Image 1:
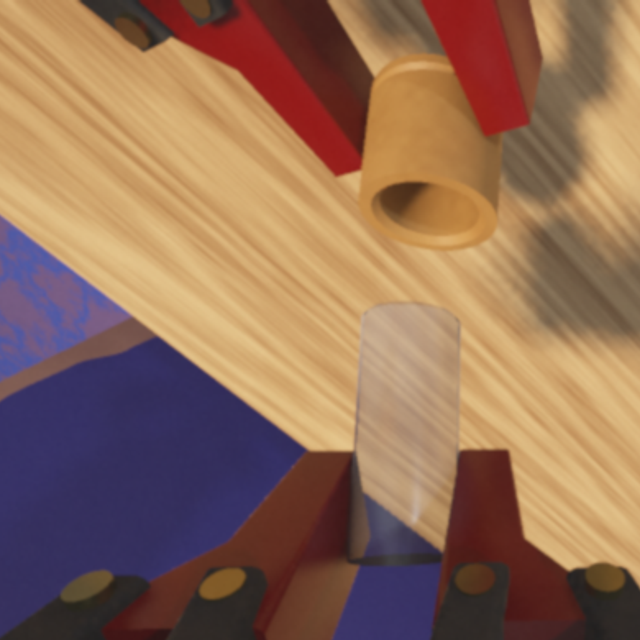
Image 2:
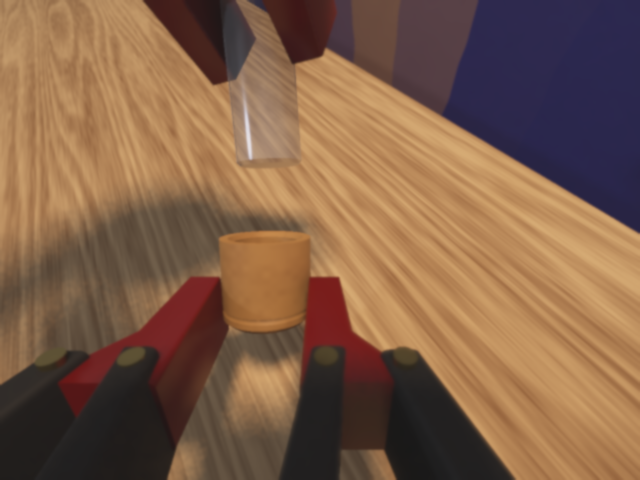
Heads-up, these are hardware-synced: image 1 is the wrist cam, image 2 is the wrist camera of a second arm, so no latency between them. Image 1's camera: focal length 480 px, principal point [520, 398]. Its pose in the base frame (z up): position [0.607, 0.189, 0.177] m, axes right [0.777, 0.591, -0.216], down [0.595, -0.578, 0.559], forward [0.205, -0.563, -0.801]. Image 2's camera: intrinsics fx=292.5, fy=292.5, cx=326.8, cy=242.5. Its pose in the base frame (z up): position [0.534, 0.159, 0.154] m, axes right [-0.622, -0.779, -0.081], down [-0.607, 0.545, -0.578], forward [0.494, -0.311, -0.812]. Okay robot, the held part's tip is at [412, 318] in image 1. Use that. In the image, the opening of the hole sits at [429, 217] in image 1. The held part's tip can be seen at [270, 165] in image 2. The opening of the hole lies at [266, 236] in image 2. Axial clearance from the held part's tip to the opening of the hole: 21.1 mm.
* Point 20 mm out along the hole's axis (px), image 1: [420, 311]
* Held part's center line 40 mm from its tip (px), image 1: [404, 533]
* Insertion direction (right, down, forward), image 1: [0.05, -0.98, 0.19]
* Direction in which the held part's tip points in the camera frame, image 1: [-0.01, -0.98, 0.21]
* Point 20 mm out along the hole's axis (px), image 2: [263, 169]
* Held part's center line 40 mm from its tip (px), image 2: [257, 13]
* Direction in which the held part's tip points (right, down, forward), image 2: [0.06, 0.98, 0.17]
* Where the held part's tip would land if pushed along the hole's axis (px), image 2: [272, 236]
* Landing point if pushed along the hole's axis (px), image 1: [421, 218]
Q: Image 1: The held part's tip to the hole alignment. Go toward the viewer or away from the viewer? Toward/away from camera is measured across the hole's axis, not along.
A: Toward
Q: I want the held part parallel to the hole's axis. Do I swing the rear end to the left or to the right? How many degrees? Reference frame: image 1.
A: Left, 3 deg
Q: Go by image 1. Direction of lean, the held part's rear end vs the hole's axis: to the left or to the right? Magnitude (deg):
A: Right, 3 deg
